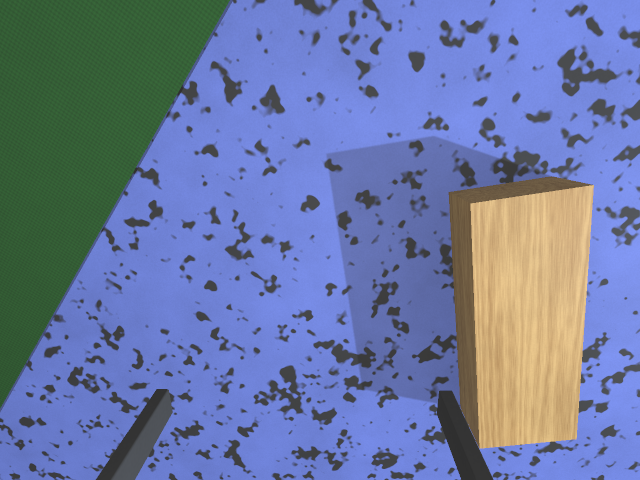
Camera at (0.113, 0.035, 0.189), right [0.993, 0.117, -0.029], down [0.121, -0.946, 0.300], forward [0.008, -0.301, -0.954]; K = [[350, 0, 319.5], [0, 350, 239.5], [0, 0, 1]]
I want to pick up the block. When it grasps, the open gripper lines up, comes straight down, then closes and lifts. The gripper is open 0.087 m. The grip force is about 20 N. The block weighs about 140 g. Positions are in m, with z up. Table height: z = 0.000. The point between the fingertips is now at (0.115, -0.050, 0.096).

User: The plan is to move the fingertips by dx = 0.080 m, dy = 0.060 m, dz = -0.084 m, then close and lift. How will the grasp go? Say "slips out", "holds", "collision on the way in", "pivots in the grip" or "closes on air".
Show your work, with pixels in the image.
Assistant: Open fingertips: (397, 201) and (571, 199)
Their height above the table: 0.012 m
Way in: clear.
The fingers overlap it by 0.019 m from their tips.
Width at the pads: 0.055 m
Once gripped, the pads press on it about 5° from head-on.
Weight: about 140 g
Center of mass: (514, 318), 0.067 m horizontally from the middle of where it's gripped
The pads can hold that.
Answer: holds

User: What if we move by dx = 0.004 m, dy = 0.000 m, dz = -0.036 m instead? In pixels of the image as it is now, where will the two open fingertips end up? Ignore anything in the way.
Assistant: (218, 339) and (422, 339)

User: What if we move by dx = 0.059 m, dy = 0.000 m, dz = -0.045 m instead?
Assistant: (344, 342) and (539, 342)

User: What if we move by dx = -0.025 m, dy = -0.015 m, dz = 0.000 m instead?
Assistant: (98, 426) and (352, 428)

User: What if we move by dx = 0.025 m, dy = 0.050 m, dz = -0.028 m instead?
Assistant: (272, 241) and (515, 239)

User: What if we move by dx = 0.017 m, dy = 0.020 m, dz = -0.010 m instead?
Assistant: (234, 338) and (493, 338)

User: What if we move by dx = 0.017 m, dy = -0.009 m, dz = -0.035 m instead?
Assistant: (246, 362) and (448, 363)

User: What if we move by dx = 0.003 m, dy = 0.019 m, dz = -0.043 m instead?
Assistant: (220, 293) and (424, 292)
